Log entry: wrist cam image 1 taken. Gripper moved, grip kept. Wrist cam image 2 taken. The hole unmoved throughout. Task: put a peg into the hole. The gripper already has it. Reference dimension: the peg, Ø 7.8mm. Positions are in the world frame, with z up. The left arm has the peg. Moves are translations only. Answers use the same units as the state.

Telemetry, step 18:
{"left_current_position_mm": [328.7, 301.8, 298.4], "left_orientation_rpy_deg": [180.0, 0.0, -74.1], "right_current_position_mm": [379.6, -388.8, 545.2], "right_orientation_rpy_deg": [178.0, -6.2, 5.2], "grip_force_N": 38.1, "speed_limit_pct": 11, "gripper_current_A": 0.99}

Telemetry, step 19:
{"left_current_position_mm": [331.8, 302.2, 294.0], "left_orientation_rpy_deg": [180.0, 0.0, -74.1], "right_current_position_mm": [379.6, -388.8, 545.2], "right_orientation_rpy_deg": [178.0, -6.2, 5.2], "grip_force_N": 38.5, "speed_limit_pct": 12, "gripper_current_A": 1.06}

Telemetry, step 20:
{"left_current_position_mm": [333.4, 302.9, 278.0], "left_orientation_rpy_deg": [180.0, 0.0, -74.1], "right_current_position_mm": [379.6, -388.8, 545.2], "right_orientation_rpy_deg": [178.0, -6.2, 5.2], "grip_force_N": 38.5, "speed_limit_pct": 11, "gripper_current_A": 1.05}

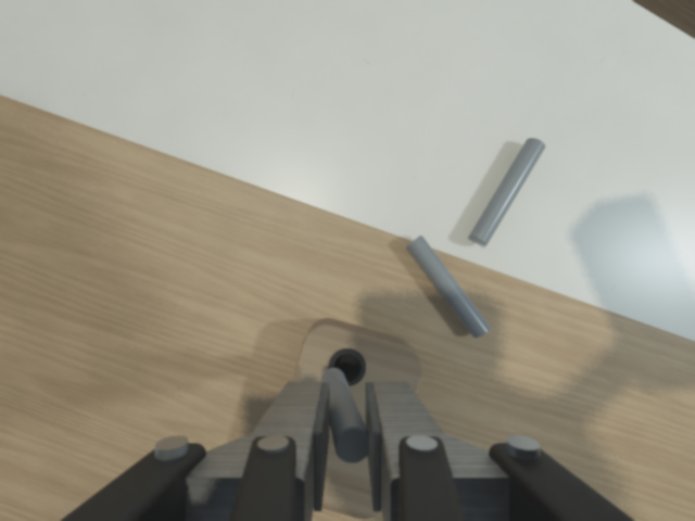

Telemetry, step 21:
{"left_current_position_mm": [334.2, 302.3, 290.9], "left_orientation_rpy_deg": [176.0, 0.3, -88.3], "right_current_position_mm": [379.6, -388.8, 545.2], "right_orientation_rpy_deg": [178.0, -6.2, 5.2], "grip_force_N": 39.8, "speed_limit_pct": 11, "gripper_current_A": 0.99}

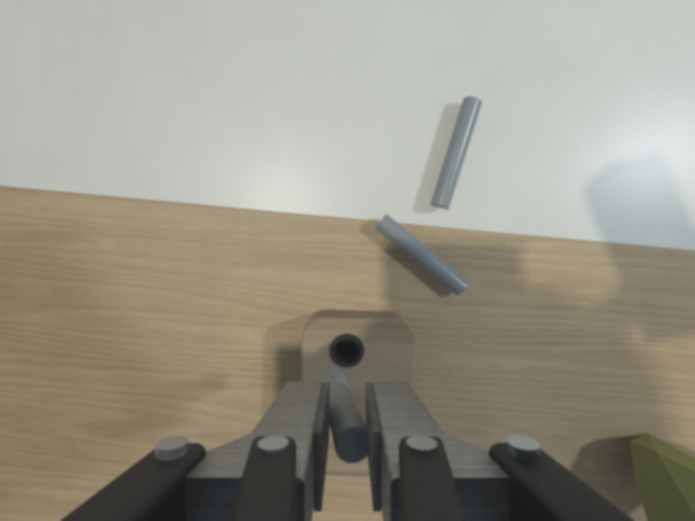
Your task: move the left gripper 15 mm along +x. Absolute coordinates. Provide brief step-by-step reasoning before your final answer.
Now at [334.2, 302.3, 290.9]
Move by [15.0, 0.0, 0.0]
x: 334.2 + 15.0 = 349.2
y: 302.3 + 0.0 = 302.3
z: 290.9 + 0.0 = 290.9
=> [349.2, 302.3, 290.9]

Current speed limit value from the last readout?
11%
